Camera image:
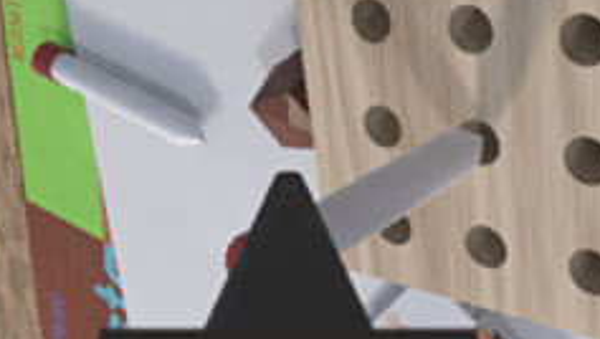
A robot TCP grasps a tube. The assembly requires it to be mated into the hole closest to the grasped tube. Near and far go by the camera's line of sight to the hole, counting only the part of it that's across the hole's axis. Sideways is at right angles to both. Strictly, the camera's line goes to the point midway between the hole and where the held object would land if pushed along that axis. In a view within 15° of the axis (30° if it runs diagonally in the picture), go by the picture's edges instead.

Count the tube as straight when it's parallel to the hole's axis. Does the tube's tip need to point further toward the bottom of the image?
No
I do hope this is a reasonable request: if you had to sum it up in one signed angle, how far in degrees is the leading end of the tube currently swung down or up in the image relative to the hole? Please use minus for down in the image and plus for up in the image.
-2.1°
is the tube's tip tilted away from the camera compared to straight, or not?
yes
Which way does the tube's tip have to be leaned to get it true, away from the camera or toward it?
Toward
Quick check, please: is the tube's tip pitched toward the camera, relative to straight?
No
